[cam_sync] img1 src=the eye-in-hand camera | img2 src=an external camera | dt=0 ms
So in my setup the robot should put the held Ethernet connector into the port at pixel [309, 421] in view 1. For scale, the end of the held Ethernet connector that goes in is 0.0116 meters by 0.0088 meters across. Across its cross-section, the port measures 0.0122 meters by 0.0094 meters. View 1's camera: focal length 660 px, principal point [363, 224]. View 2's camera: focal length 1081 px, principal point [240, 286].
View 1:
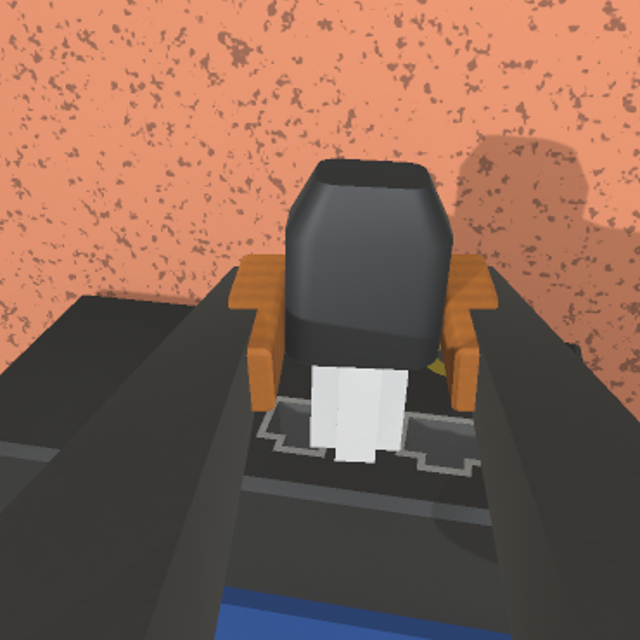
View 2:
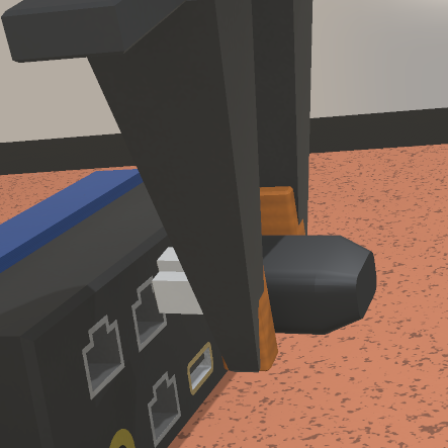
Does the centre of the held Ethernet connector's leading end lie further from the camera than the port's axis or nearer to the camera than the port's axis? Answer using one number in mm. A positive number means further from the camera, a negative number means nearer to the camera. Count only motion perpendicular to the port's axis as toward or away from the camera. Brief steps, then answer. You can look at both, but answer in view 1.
View 1: leading end at [355, 431], port at [309, 421]
View 2: leading end at [167, 280], port at [149, 315]
Let g be the gap along the axis, d the offset away from view 1's camera, and s the offset to the right in view 1
s ≈ 6.5 mm
In view 1 it looks -1.8 mm out along the axis: 0.74 g + 0.68 d - 0.03 s = -1.8
In view 2 it looks -6.3 mm across the axis (down is positive): 0.82 d + 0.57 s = -6.3
Solving: g = 9.0 mm, d = -12.2 mm
Final answer: -12.2

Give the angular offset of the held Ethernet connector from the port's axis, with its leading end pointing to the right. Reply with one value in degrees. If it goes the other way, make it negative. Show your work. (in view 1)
Leading end at [355, 431]
30 mm back along its center line: [368, 231]
If it were straight, that would be at [353, 231]
The difference has a component of 15.5 px to the right
At about 8.79 px/mm, that's 15.5 / 8.79 = 1.8 mm
Its tail end leans asin(1.8 / 30) = 3° that way, so its leading end points to the left
Final answer: -3

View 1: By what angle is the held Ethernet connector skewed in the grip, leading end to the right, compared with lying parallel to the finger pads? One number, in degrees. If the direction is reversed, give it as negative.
-3

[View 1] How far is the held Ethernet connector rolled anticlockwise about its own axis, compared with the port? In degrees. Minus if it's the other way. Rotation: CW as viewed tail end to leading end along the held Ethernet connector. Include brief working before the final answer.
Across its leading end, its midline runs from [311, 429] to [398, 433]
Matched to the port, that would run from [312, 424] to [398, 439]
So it's rolled about 10° anticlockwise
Final answer: 10

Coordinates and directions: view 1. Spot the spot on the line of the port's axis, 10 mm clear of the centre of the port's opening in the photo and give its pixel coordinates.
[307, 369]

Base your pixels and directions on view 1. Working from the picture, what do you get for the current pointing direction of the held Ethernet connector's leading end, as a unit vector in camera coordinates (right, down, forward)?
[-0.06, 0.90, 0.44]

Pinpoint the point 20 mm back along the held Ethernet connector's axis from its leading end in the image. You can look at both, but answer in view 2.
[271, 282]

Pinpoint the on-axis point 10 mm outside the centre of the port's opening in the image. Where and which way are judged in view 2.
[197, 315]

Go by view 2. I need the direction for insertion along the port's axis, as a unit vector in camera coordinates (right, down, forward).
[-0.94, 0.01, 0.33]

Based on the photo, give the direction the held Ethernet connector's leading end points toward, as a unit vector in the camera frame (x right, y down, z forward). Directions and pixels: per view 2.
[-0.93, -0.02, 0.38]

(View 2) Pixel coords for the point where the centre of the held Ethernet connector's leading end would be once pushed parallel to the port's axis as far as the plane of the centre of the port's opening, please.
[122, 281]

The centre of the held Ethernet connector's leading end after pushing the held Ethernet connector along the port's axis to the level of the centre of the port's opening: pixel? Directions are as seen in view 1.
[355, 480]
